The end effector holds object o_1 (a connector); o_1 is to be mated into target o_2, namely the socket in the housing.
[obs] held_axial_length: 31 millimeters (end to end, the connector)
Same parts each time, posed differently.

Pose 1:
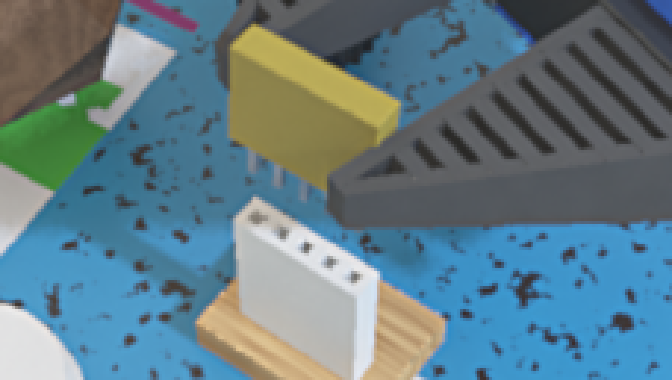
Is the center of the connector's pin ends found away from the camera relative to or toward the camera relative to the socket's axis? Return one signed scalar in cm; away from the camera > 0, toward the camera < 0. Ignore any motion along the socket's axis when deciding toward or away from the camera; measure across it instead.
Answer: 0.0

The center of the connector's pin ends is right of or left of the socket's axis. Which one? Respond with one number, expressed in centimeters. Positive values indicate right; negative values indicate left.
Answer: 0.0

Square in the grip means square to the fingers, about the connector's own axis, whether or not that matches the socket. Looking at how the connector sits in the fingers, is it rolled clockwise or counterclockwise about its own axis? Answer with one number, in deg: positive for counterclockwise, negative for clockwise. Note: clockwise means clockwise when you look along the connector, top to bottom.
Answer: 22
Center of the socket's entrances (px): [305, 246]

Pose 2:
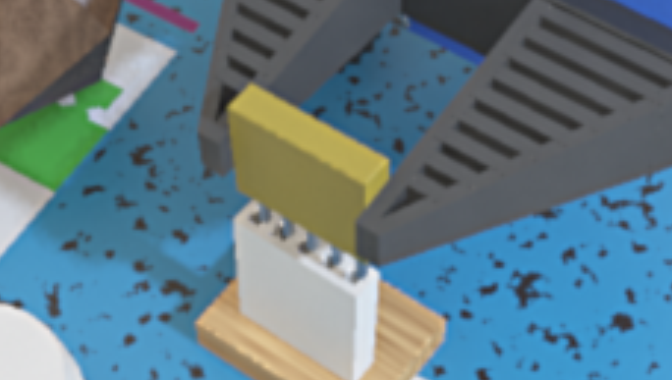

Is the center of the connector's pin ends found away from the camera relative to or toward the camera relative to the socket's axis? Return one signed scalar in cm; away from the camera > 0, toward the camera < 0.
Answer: -0.2

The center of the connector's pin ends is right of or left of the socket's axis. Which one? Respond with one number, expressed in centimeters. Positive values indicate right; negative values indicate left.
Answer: 0.1

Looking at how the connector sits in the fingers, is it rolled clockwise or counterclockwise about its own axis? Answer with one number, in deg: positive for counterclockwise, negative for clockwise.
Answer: 0
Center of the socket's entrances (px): [305, 246]

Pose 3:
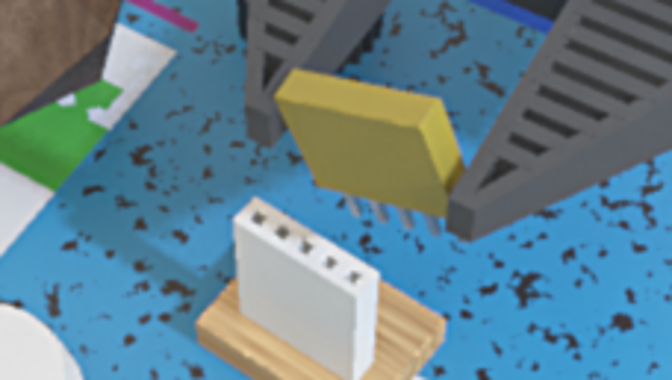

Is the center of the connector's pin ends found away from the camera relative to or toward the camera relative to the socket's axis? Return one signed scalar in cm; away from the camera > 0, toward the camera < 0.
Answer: -0.5

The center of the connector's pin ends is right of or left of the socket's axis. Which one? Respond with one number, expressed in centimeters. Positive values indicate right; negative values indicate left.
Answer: 1.8

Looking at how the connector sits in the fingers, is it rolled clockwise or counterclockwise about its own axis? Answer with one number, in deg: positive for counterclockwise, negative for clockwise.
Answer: 1
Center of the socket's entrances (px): [305, 246]

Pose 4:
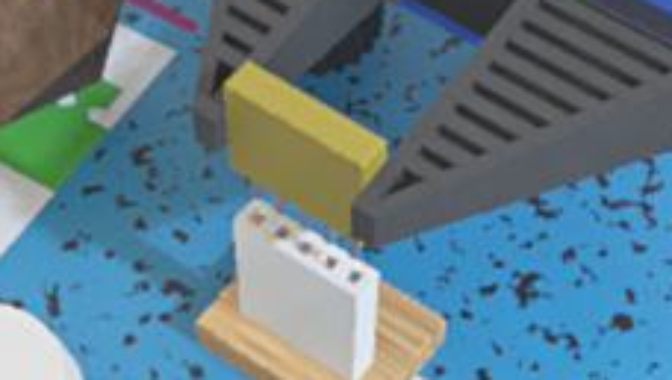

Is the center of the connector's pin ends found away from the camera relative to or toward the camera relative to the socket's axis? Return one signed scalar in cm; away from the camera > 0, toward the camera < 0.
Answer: 0.0

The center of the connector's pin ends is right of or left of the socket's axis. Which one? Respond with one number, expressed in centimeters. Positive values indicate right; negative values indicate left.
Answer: 0.0

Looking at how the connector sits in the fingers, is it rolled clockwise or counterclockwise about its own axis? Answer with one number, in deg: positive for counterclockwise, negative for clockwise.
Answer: 0
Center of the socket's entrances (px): [305, 246]

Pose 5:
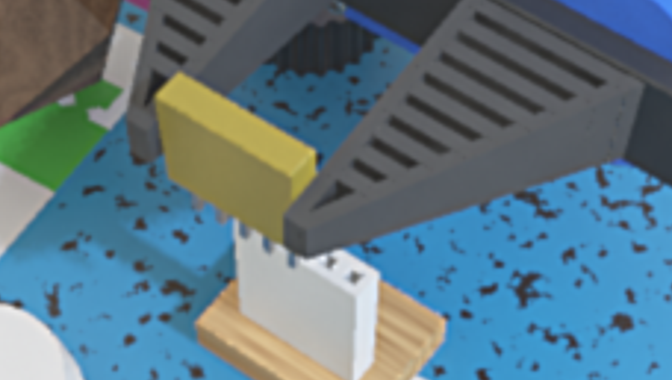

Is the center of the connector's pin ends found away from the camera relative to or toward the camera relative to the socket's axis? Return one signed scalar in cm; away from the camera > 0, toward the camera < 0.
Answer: -0.1

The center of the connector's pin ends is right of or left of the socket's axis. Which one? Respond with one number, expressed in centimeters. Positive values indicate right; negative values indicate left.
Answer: -1.0

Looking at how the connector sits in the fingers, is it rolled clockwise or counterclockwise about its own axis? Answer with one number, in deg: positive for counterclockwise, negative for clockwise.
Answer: 0
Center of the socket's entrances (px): [305, 246]

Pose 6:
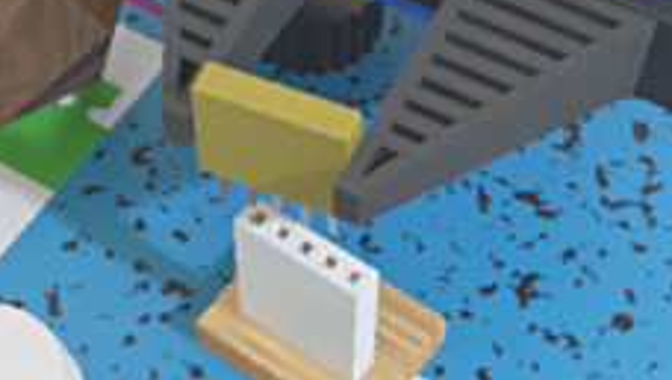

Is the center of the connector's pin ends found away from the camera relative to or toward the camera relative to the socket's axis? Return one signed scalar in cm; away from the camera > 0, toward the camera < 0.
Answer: 0.5

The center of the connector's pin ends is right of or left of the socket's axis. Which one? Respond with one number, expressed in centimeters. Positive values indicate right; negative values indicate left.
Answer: -0.4

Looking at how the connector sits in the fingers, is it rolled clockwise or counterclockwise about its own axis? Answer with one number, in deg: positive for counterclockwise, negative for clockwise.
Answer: 5
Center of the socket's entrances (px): [305, 246]

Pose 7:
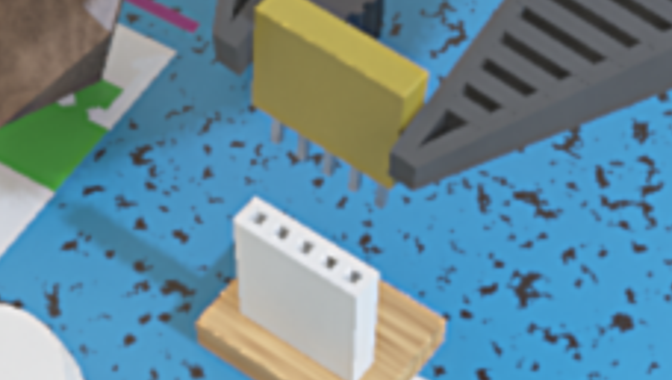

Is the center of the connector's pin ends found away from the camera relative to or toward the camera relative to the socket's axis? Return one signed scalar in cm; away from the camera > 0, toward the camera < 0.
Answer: -0.2

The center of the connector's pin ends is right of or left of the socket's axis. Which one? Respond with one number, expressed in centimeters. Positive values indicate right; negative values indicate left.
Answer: 0.4

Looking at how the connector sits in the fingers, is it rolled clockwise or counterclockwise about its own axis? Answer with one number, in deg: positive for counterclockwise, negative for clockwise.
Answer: -1
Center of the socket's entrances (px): [305, 246]

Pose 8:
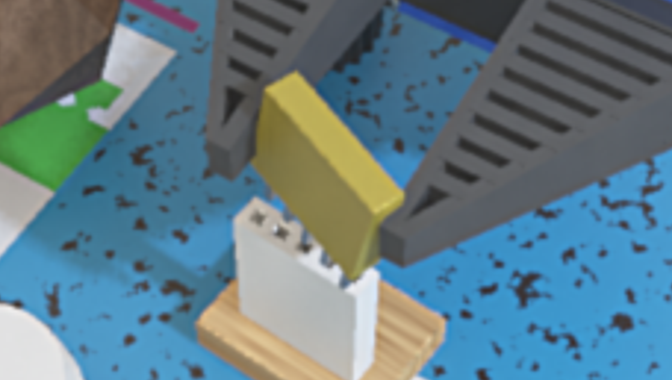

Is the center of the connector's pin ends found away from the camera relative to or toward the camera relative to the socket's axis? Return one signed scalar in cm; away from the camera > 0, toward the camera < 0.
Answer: -0.4

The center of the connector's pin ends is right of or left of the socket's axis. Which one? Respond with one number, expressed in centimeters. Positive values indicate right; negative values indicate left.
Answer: 0.0

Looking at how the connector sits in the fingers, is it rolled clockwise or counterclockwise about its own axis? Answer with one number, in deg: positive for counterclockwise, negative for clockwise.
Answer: -20
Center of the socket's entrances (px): [305, 246]
